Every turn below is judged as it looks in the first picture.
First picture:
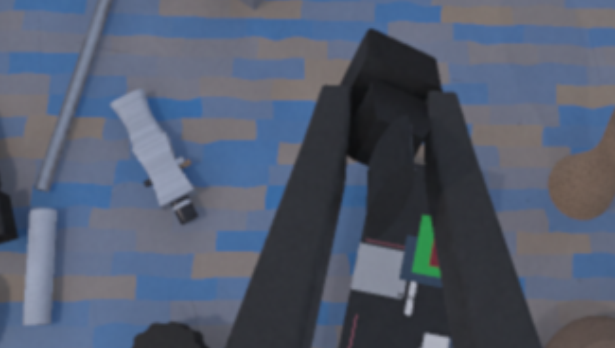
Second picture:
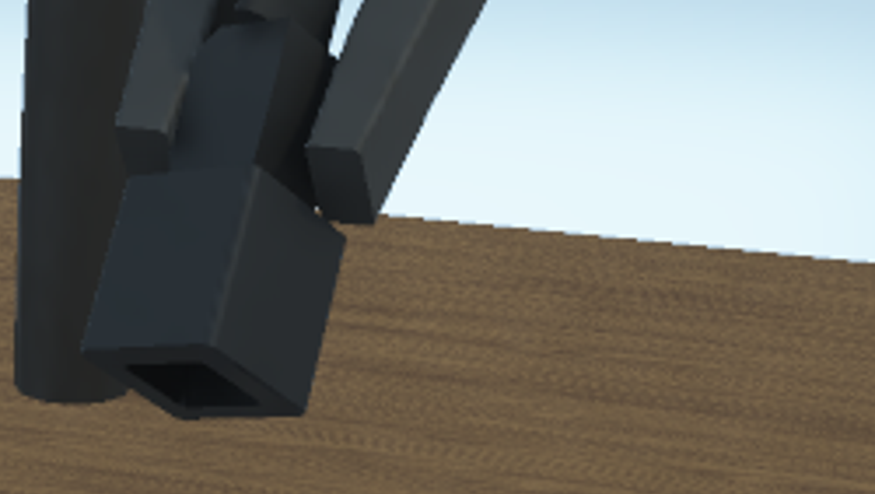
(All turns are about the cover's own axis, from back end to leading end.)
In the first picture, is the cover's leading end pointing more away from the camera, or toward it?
away

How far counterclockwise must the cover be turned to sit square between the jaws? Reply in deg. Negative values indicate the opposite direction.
22

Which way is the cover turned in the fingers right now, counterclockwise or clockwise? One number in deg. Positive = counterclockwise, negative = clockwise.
-22
